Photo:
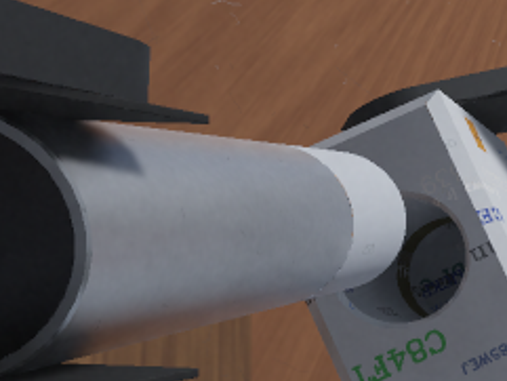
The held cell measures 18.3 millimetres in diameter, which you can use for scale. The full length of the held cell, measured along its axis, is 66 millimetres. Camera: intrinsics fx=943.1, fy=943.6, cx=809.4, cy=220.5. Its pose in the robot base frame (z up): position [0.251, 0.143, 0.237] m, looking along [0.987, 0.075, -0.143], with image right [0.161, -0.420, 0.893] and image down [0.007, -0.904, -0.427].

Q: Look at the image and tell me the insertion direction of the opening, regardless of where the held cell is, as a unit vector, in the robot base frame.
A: [0.97, 0.00, -0.26]
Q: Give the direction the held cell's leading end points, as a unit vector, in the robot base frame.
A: [0.96, 0.14, -0.23]
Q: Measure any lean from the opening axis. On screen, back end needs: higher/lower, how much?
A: Higher, 7°
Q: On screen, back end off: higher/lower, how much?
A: Lower, 7°
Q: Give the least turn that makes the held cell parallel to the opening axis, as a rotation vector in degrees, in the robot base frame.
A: [-2, 1, -8]
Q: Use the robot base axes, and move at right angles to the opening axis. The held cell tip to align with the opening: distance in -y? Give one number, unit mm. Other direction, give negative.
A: 2.9
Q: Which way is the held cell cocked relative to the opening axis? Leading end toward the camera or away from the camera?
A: away
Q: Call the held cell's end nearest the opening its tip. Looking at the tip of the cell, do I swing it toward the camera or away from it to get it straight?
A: Toward
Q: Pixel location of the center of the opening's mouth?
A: (399, 259)
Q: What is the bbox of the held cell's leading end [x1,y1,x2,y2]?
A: [261, 151, 406, 289]
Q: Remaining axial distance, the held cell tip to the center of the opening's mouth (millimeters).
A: 24.5 mm
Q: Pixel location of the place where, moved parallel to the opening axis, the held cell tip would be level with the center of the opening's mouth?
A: (401, 238)
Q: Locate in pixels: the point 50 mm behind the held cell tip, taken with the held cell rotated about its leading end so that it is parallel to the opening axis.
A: (66, 147)
